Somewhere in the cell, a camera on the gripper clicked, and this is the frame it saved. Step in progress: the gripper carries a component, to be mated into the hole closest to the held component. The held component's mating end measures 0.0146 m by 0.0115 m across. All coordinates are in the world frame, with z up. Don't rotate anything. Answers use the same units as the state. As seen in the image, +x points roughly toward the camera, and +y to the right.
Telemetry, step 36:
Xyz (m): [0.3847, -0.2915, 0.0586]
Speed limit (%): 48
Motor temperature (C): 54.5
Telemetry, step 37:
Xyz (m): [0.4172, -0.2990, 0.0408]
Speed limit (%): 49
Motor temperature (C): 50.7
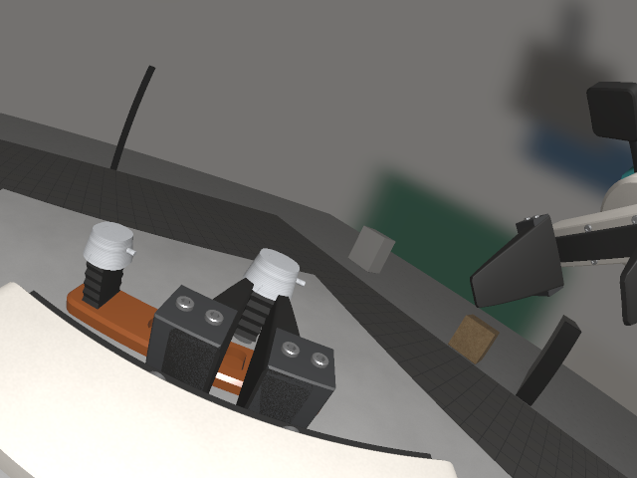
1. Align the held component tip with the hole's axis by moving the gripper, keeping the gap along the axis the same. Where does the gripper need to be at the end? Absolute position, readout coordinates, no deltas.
[0.4205, -0.2991, 0.0408]
